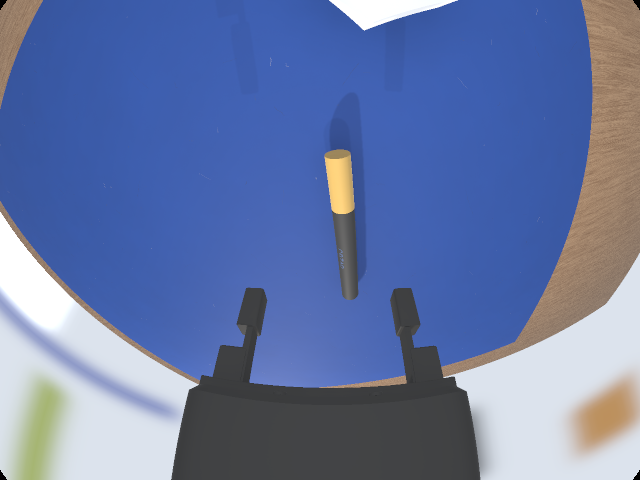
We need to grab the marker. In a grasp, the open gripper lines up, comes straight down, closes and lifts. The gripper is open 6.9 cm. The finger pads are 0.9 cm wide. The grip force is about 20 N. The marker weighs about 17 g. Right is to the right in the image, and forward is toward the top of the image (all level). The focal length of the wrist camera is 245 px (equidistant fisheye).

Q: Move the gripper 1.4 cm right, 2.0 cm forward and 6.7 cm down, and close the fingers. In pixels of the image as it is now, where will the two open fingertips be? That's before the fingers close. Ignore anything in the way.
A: (299, 198) and (398, 198)

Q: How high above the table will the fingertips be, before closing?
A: 0.7 cm

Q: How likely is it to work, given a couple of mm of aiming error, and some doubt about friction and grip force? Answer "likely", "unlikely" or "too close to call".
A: likely
